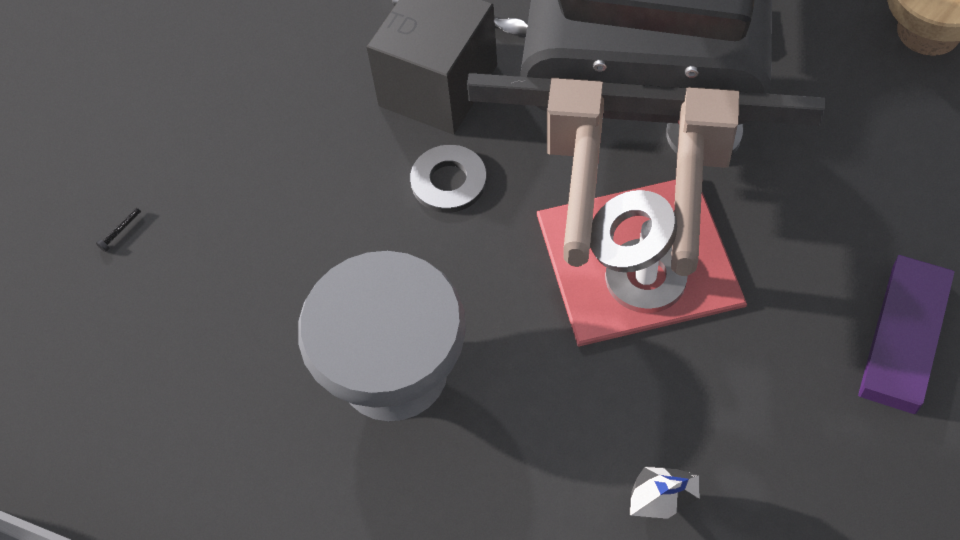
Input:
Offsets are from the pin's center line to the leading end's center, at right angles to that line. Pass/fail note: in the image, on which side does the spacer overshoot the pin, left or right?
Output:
Left

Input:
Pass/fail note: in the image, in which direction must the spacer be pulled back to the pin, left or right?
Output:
Right

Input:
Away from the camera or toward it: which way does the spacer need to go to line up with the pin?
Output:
away

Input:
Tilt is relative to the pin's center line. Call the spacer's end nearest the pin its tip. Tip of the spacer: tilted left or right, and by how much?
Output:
Right by 22°
